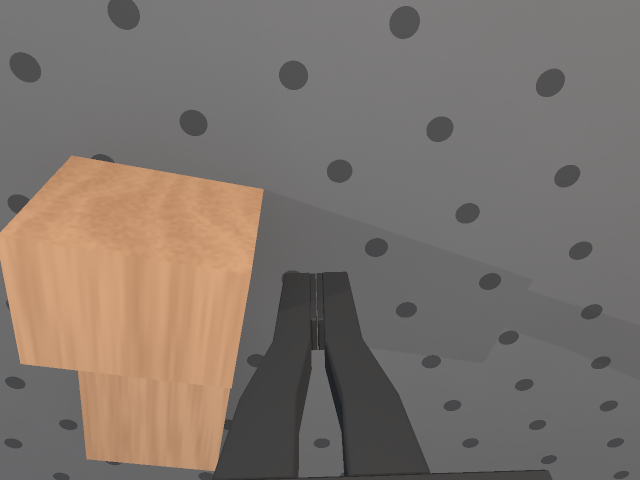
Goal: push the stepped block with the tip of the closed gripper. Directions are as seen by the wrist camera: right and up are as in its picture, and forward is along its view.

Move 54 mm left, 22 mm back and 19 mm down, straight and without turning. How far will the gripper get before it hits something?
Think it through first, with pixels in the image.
Path of the gripper's tip: (316, 288) to (109, 369)
Height above the table: 23 mm to 51 mm
After 10 mm, a finger hits the stepped block at (242, 325).
Answer: About 10 mm

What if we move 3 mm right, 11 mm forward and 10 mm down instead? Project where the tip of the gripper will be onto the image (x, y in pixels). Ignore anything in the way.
(327, 316)

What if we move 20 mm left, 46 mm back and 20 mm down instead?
(221, 403)

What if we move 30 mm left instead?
(218, 288)
